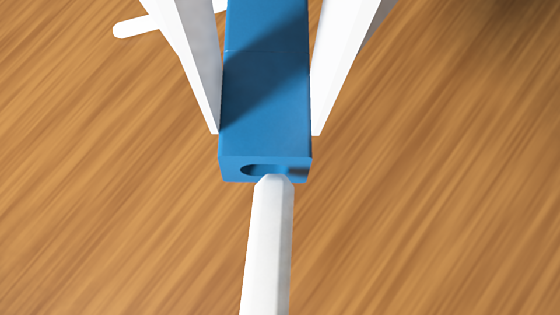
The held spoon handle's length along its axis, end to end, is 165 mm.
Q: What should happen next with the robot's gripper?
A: Swing the held spoon handle's tail end 4 deg right and 19 deg away from the camera, pivoting on its leading end. Turn it 8 deg clockwise, as seen from its tail end. Shift the held spoon handle 3.2 mm left and 3.1 mm away from the camera. Then push it straight in.
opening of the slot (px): [264, 170]
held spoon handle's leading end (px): [275, 178]
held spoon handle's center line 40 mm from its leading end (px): [264, 305]
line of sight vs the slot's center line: 69 deg
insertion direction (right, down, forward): [0.00, -0.92, 0.38]
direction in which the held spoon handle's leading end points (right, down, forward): [0.06, -0.75, 0.66]
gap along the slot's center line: 3.6 mm
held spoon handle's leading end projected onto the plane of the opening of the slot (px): [275, 167]
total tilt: 19 deg
